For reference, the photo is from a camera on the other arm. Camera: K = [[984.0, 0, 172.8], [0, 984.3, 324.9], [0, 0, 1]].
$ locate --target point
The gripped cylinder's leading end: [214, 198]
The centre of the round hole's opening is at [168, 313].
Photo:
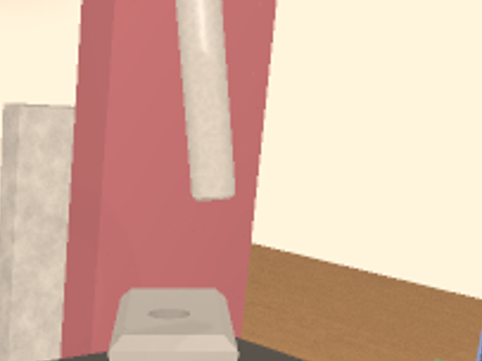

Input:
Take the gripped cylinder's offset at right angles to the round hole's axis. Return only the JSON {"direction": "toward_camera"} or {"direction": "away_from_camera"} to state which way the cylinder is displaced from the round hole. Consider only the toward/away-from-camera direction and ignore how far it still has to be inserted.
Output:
{"direction": "toward_camera"}
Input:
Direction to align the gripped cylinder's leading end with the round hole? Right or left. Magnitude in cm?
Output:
0.7 cm left
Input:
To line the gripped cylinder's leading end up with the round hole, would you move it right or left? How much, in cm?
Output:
0.7 cm left
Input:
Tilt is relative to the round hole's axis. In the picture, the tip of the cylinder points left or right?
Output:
right
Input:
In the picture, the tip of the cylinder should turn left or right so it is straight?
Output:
left
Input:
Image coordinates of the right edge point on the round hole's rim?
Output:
[190, 313]
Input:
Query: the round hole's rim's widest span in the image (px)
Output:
43
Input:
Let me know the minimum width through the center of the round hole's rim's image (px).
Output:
10
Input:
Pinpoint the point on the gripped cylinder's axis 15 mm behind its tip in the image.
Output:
[205, 92]
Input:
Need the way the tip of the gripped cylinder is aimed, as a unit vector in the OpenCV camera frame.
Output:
[0.09, 0.97, 0.22]
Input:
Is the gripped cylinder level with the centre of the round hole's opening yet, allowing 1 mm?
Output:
No
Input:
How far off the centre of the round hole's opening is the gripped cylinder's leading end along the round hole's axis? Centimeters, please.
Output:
1.8 cm
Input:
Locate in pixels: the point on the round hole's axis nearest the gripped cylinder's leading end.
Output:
[168, 195]
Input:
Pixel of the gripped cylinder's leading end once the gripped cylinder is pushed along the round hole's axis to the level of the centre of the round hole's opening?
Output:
[212, 319]
